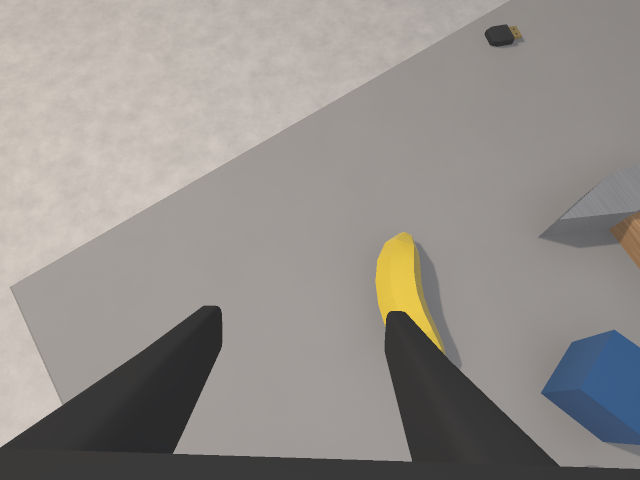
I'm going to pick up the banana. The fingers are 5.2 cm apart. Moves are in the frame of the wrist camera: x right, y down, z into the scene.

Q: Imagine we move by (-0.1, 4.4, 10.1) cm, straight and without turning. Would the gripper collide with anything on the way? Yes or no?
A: No
